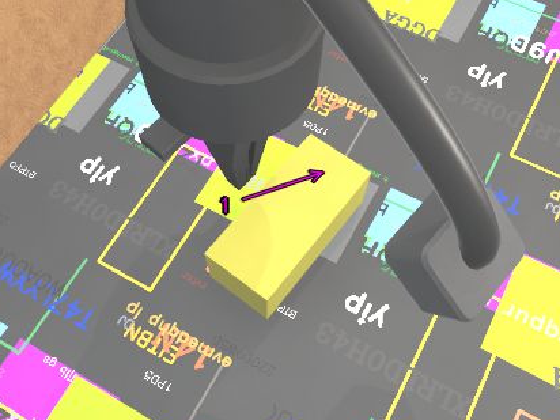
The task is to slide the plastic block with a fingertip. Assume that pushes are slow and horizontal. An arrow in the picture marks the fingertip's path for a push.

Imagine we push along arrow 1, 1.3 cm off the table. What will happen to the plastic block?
It slides, and turns clockwise by about 20° (seen from above).
